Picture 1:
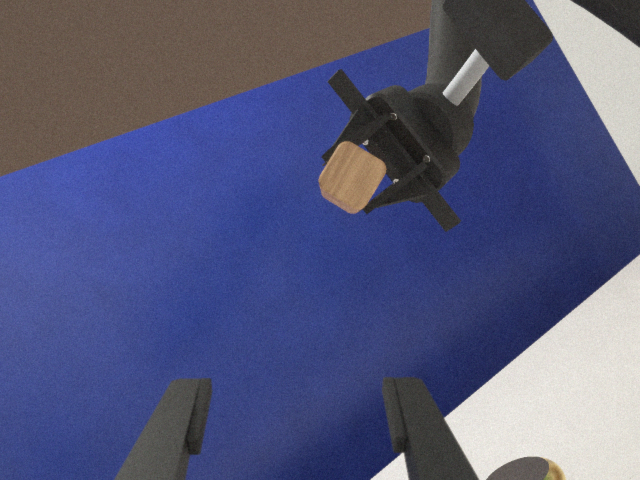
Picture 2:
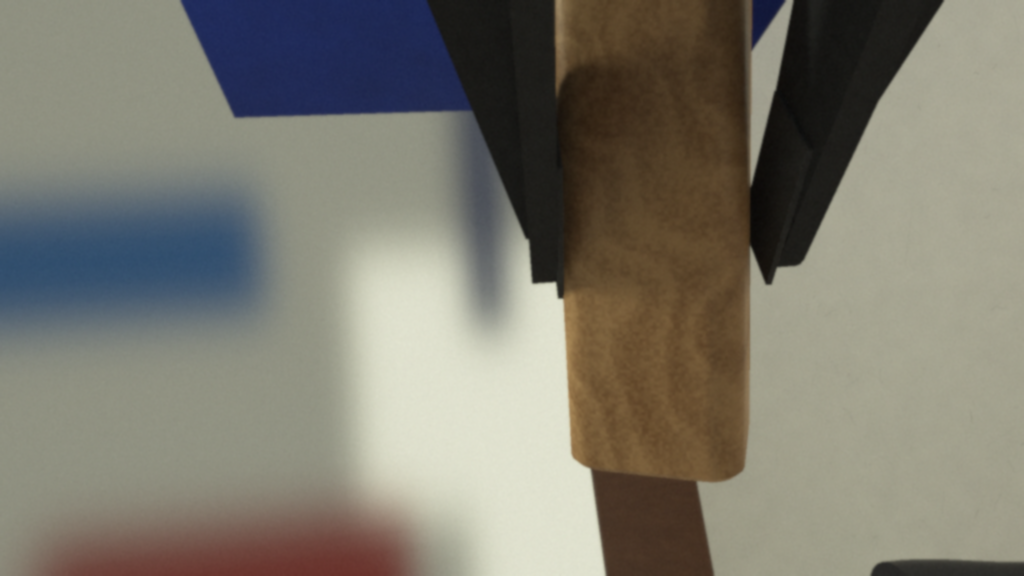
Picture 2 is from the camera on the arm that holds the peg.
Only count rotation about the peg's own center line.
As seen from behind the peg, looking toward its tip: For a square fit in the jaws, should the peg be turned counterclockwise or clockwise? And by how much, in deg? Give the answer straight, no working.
counterclockwise, 20°
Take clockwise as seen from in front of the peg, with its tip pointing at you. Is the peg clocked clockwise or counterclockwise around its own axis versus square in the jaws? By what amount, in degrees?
counterclockwise, 20°
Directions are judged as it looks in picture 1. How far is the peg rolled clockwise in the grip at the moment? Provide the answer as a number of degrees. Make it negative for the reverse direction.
-20
